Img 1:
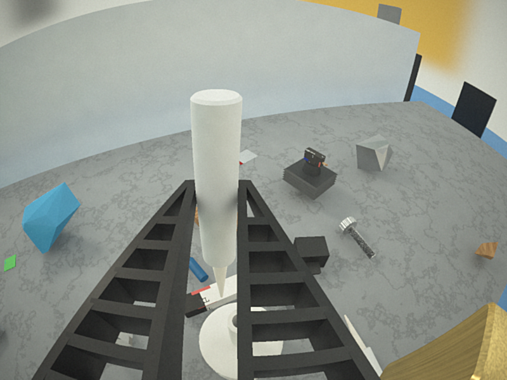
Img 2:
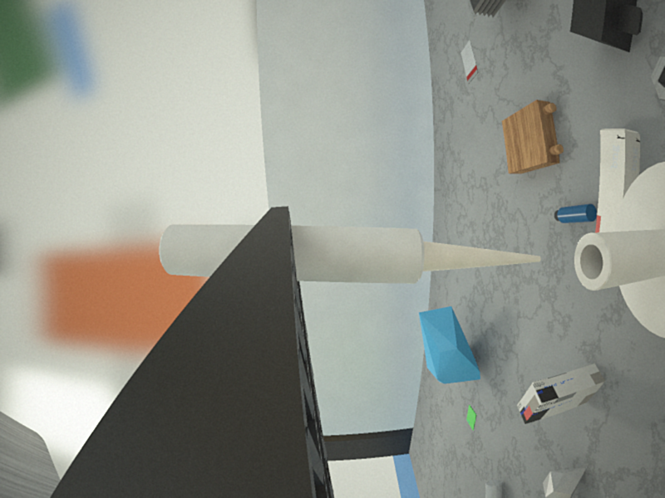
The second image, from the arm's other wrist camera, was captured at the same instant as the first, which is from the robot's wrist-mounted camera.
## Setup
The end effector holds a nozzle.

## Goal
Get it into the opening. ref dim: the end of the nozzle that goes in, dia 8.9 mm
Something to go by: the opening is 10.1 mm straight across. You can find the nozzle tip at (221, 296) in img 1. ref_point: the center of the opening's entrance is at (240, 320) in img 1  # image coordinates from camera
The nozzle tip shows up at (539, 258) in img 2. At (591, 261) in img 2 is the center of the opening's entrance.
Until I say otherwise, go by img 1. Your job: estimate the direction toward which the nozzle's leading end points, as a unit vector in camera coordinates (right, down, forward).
[-0.07, 0.80, 0.60]
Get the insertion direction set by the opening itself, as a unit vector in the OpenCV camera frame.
[-0.04, 0.74, 0.67]
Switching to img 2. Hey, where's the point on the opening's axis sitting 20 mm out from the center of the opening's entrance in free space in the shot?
(540, 267)
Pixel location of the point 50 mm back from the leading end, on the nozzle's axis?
(389, 255)
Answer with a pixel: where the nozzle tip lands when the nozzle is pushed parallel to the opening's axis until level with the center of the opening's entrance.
(555, 257)
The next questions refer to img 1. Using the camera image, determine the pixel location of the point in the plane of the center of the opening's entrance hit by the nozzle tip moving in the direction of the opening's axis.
(222, 300)
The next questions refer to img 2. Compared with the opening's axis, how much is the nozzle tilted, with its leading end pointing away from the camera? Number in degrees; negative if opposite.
-2
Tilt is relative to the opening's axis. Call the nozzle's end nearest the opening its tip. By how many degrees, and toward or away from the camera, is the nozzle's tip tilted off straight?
2 degrees, toward the camera.
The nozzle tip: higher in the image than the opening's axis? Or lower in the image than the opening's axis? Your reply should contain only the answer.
Higher
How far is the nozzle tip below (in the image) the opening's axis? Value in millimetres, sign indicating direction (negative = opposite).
-2.5
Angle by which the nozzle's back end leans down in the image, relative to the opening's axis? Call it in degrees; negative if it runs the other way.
-5
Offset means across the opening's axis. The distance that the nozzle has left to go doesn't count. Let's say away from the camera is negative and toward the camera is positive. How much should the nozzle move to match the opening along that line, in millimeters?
+17.5 mm
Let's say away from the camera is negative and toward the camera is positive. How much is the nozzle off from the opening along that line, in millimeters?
-17.5 mm
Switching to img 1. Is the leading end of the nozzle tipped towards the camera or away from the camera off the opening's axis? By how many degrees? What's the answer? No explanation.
Towards, 4 deg
